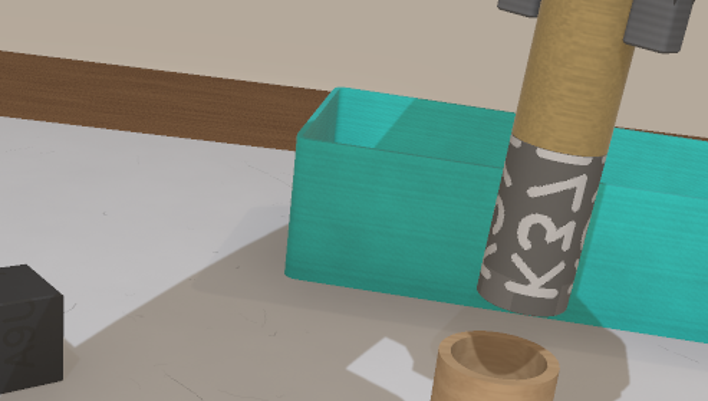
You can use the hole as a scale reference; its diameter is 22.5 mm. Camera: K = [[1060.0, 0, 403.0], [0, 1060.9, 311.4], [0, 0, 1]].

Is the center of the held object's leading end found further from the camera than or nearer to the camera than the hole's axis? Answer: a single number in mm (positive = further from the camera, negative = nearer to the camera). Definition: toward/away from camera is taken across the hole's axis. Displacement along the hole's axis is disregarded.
4
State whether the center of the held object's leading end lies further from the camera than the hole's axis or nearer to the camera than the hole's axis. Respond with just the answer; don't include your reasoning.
further
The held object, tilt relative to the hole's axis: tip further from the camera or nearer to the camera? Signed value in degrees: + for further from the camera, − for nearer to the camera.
-1
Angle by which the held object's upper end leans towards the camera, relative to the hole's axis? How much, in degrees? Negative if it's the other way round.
-1
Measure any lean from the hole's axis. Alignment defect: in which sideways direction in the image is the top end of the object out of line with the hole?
Right
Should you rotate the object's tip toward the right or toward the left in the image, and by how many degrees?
Toward the right, 3°
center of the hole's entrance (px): (499, 356)
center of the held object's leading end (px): (521, 298)
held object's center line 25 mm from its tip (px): (546, 194)
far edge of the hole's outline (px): (502, 337)
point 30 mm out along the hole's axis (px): (521, 234)
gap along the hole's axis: 14 mm
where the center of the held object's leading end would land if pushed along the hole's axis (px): (511, 351)
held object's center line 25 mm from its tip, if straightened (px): (541, 193)
